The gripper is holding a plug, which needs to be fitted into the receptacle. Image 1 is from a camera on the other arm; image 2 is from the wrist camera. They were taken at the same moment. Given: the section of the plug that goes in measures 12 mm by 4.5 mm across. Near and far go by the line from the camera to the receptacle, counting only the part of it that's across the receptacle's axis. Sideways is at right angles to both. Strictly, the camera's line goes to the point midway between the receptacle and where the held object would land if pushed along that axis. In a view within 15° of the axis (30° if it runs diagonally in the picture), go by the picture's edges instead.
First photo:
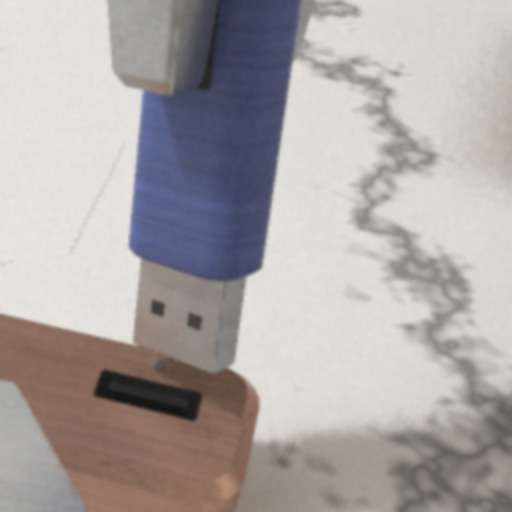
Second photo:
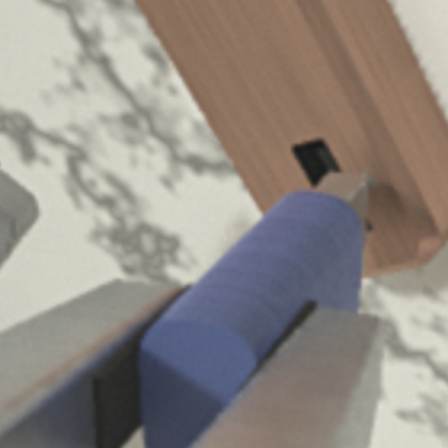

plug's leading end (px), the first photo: (182, 354)
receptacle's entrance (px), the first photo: (148, 394)
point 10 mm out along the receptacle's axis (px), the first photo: (159, 333)
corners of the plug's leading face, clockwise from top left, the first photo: (131, 343), (153, 333), (235, 364), (213, 375)
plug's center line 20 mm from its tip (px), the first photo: (201, 192)
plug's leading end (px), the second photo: (347, 222)
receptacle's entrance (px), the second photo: (332, 188)
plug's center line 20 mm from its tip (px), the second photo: (295, 287)
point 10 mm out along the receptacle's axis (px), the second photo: (288, 230)
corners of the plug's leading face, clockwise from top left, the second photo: (329, 170), (368, 176), (364, 273), (326, 267)
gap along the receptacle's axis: 4.6 mm
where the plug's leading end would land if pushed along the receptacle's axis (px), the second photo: (366, 203)
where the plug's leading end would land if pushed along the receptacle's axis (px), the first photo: (176, 381)
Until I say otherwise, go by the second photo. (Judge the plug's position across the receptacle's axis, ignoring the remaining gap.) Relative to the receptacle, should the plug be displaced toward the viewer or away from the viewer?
Away from the viewer
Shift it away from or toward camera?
Away
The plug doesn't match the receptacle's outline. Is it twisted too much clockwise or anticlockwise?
clockwise
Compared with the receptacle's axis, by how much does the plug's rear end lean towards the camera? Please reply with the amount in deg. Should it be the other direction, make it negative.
18
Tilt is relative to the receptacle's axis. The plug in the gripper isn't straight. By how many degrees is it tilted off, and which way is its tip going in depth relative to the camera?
18°, tip away from the camera
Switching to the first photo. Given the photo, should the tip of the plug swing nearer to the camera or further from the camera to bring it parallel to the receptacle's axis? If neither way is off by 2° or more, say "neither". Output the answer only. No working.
further
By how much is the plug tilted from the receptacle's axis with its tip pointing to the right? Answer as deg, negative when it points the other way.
4
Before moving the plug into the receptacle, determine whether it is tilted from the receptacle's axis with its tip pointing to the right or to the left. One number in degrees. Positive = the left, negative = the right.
-4
